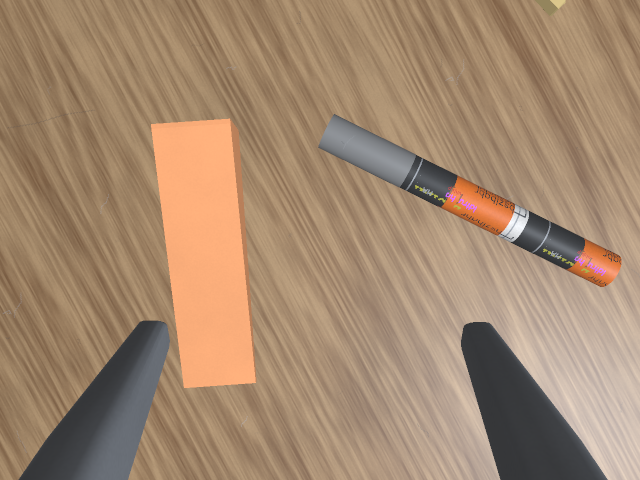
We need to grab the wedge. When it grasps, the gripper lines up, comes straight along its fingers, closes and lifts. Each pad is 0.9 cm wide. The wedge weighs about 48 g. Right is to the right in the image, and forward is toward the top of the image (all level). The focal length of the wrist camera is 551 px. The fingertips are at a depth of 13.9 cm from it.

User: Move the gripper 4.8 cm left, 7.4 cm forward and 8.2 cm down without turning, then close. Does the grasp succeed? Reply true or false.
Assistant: false

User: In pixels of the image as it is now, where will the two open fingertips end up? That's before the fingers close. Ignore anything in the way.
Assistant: (103, 110) and (289, 112)
